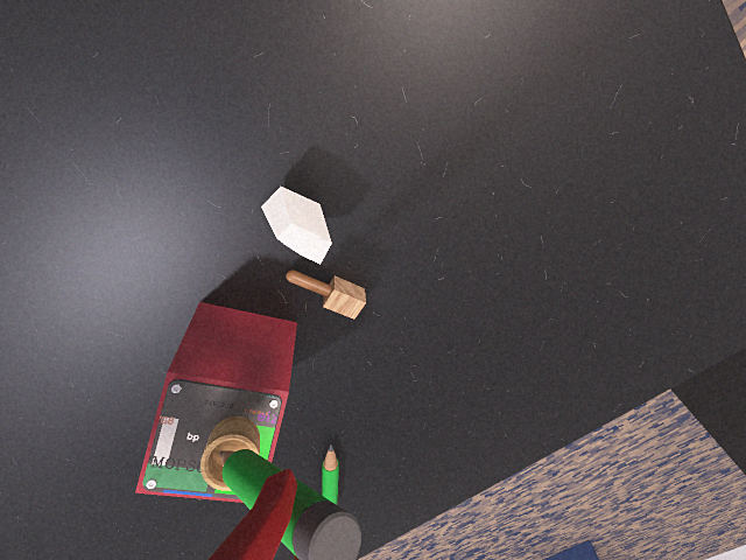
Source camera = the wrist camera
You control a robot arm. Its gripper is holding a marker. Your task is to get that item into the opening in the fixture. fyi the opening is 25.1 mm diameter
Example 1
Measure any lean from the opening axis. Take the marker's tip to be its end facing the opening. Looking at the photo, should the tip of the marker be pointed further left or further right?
It should be pointed further right.

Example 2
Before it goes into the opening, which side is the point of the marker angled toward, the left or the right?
It's angled toward the left.

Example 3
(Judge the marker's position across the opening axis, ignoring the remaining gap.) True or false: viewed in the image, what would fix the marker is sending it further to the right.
True

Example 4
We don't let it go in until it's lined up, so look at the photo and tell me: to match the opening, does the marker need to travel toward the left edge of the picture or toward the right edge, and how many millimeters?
Toward the right edge, 6.1 mm

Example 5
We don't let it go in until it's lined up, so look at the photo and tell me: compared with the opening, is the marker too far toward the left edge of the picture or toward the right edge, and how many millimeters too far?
Toward the left edge, 6.1 mm

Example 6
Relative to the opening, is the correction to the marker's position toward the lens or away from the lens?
Away from the lens

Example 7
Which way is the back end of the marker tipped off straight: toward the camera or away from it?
The back end is tipped toward the camera.

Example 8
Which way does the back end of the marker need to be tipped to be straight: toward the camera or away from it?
The back end needs to be tipped away from the camera.
